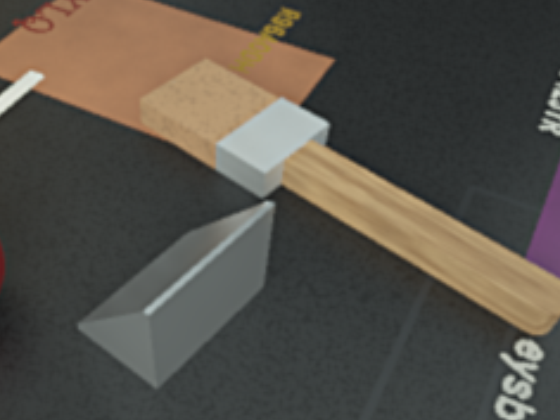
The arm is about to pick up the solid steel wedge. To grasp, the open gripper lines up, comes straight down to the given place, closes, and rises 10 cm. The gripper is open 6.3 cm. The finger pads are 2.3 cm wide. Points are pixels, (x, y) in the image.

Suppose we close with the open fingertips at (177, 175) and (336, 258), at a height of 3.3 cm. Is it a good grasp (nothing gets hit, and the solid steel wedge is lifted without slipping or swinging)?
No.
